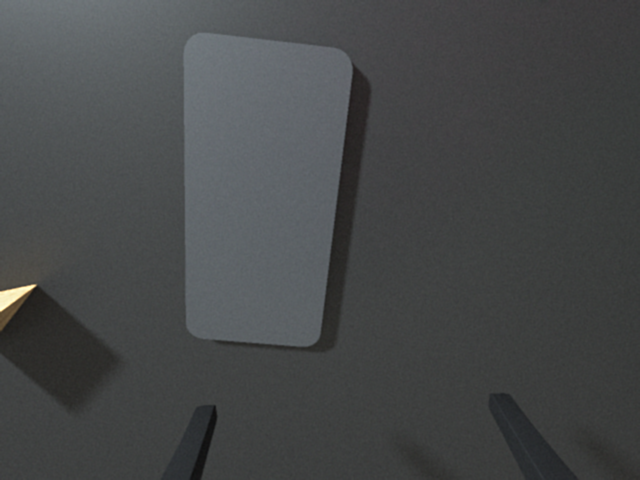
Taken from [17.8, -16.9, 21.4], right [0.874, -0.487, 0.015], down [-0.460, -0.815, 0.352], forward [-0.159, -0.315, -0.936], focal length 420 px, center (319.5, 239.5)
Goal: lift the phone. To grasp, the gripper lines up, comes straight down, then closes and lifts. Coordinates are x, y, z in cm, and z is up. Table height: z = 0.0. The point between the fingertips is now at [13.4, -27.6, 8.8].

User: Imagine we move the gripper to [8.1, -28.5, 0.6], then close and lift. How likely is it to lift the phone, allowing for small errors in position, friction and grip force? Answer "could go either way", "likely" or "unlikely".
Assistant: unlikely

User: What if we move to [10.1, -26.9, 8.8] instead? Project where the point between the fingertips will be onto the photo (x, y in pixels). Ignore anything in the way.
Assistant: [268, 427]

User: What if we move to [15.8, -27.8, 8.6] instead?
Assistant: [410, 381]

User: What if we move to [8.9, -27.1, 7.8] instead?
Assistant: [248, 424]

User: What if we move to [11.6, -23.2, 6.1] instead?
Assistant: [258, 302]
